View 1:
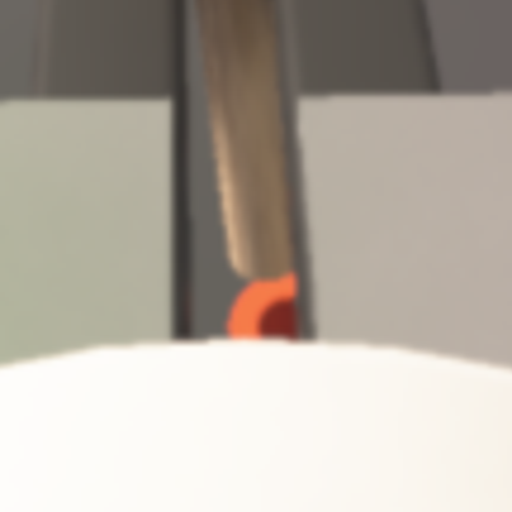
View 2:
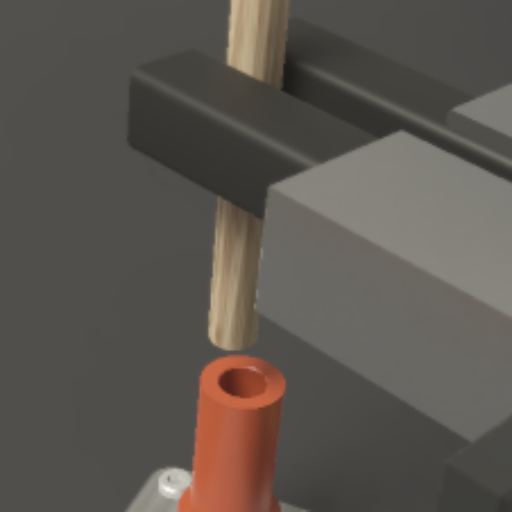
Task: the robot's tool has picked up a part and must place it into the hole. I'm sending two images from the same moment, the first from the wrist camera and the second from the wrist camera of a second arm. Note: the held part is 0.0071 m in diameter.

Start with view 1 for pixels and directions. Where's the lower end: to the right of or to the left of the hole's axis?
Left

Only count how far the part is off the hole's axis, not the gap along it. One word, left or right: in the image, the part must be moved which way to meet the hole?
right

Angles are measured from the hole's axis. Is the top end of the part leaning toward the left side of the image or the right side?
Left side

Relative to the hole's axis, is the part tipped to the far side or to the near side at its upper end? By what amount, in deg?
1° to the near side

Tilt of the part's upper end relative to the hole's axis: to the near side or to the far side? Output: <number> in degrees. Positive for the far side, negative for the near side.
-1

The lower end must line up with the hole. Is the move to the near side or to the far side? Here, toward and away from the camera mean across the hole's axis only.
Near side

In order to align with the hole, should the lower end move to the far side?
No
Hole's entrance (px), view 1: (295, 327)
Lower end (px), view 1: (267, 252)
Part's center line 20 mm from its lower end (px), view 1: (247, 100)
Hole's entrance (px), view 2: (243, 381)
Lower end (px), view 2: (232, 335)
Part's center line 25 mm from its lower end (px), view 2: (244, 190)
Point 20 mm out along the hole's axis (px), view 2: (254, 271)
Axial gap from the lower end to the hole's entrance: 9.2 mm
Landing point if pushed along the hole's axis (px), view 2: (228, 384)
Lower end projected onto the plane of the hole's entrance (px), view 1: (272, 319)

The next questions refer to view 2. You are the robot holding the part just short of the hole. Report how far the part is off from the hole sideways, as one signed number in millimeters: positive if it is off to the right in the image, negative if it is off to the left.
-2.2 mm

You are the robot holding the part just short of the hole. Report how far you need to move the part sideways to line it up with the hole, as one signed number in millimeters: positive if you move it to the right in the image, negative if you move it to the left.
+2.2 mm

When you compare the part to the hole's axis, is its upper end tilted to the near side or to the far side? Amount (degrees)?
3° to the near side

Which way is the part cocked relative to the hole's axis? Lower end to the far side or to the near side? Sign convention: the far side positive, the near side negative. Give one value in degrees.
3
